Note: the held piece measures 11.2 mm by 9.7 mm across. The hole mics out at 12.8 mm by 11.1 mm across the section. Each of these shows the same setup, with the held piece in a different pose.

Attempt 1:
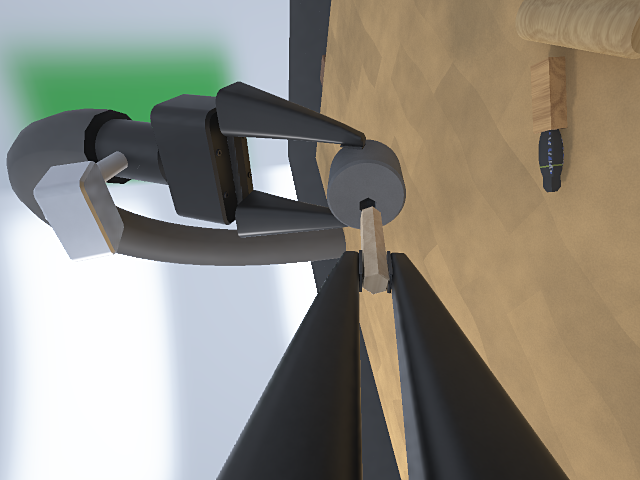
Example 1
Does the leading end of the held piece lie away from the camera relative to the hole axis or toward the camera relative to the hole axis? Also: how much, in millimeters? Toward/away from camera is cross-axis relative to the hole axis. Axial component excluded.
toward, 24 mm

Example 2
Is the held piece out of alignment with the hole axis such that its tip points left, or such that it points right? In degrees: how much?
left, 0.4 degrees

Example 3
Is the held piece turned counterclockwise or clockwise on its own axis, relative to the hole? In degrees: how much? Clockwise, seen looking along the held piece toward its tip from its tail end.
clockwise, 7.2 degrees

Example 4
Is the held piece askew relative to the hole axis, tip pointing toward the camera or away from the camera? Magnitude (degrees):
away, 4.2 degrees

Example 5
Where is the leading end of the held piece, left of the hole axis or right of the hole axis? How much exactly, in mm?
right, 1 mm

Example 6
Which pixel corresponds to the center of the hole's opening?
x=367, y=205

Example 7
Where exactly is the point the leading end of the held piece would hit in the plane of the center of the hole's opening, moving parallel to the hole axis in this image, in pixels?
x=367, y=173

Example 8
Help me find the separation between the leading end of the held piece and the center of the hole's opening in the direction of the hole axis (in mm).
52 mm

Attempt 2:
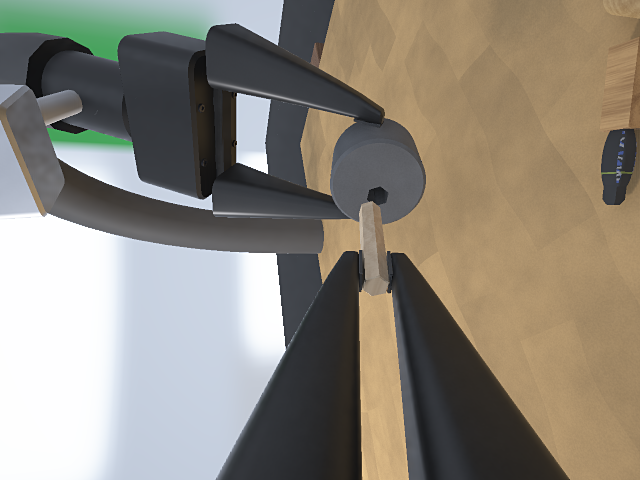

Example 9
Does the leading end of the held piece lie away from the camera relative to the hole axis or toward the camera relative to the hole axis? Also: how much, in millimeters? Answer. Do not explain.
toward, 2 mm

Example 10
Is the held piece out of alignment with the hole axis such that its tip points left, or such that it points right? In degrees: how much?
left, 0.4 degrees

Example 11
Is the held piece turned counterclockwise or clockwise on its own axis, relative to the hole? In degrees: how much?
clockwise, 2.1 degrees

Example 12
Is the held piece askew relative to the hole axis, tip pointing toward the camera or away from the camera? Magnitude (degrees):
toward, 0.3 degrees

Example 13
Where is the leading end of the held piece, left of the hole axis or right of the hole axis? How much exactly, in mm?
left, 5 mm

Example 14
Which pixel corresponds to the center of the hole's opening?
x=377, y=196

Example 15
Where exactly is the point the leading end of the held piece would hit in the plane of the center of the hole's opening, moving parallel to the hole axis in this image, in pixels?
x=368, y=193

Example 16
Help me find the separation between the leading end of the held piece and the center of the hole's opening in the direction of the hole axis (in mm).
18 mm
